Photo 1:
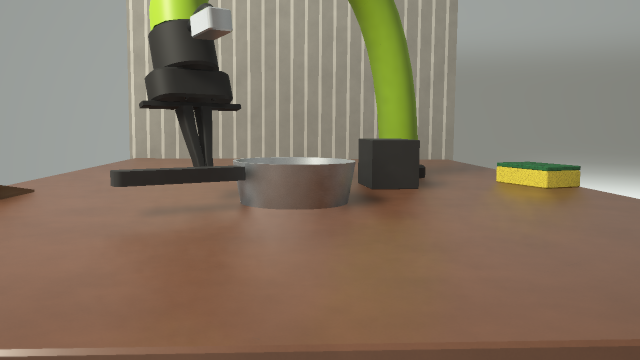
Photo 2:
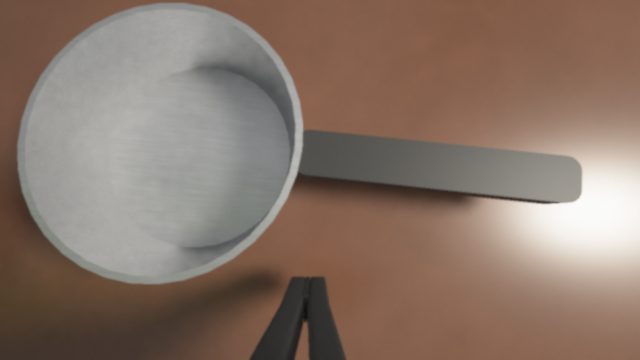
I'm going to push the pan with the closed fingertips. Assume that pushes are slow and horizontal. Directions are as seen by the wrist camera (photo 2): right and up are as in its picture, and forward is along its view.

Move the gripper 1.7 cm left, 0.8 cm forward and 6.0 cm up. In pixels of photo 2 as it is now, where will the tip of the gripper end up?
[277, 169]

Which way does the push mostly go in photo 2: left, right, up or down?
up

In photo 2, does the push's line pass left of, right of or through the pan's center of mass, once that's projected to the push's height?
Right of it

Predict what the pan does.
It slides, and turns counterclockwise by about 15° (seen from above).

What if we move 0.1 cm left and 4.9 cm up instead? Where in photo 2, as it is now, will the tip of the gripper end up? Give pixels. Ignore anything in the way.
[307, 191]

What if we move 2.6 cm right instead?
[360, 288]

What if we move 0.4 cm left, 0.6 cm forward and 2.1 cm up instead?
[300, 244]

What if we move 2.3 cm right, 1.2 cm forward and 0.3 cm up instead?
[351, 274]
